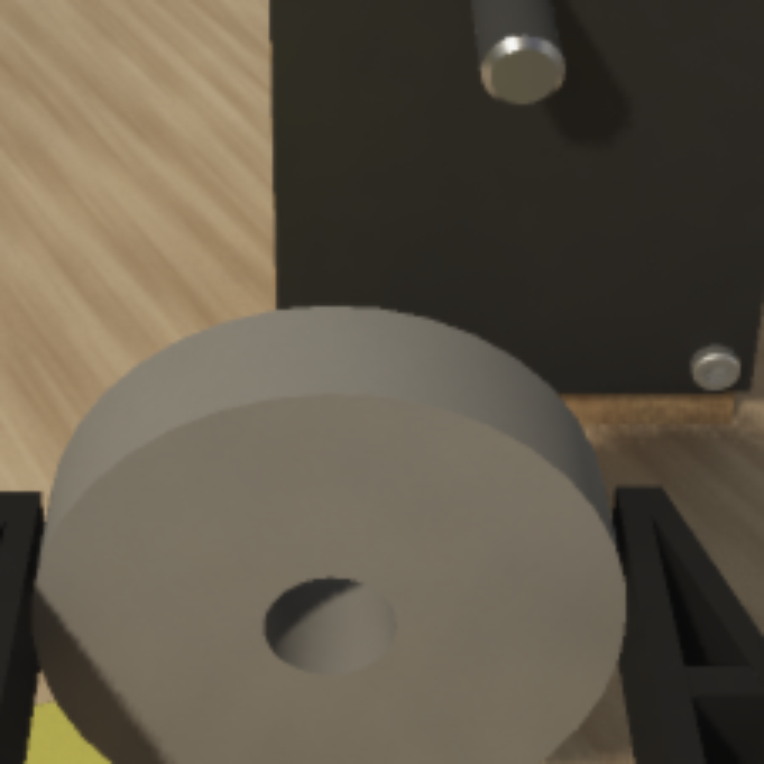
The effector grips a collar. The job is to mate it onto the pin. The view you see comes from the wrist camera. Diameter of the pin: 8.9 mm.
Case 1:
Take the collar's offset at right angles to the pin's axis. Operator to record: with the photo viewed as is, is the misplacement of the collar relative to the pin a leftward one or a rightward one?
Leftward
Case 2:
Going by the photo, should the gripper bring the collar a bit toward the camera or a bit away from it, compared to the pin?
A bit toward the camera, 1.0 mm.
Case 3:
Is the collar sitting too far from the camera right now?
Yes
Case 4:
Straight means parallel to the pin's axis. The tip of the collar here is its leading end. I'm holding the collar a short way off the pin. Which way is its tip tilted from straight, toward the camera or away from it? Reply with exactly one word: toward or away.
away
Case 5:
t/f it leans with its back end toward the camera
true
